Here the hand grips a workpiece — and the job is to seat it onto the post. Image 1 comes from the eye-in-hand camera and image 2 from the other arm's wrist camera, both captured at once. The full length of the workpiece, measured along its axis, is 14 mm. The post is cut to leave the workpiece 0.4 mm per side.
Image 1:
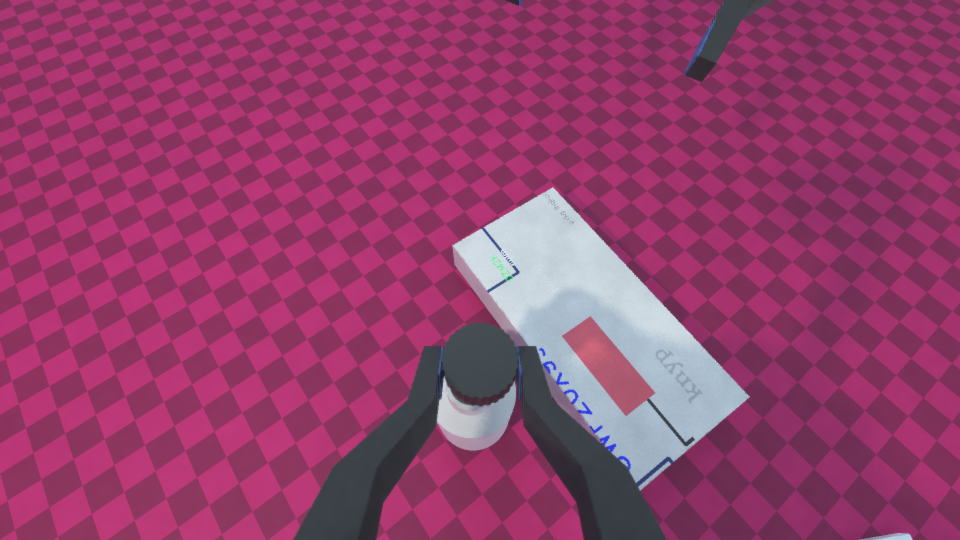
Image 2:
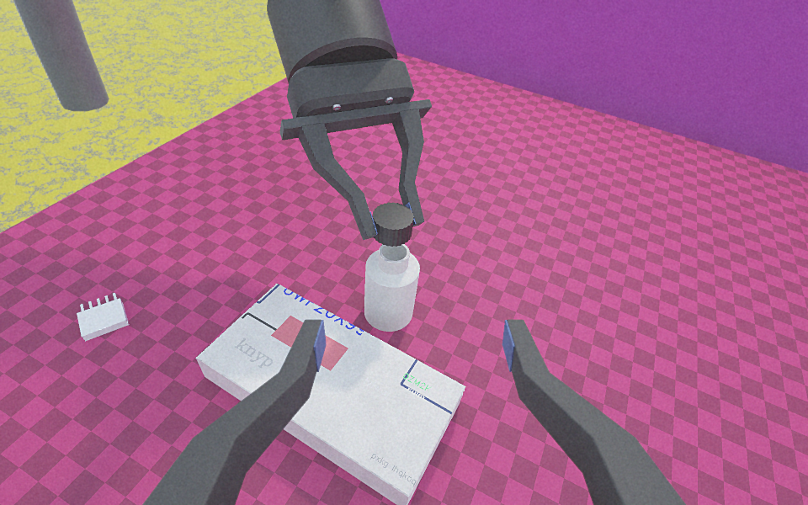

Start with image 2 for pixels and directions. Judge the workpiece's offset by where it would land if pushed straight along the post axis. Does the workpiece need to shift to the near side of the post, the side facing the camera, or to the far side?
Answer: far
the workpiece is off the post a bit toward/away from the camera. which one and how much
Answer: toward, 2.0 mm
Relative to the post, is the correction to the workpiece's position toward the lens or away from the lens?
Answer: Away from the lens
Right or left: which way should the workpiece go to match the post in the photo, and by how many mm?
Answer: Right, 2.8 mm
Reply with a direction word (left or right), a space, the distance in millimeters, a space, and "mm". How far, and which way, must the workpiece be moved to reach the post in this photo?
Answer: right 2.8 mm
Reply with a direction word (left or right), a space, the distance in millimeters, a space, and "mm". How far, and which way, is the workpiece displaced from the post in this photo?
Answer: left 2.8 mm
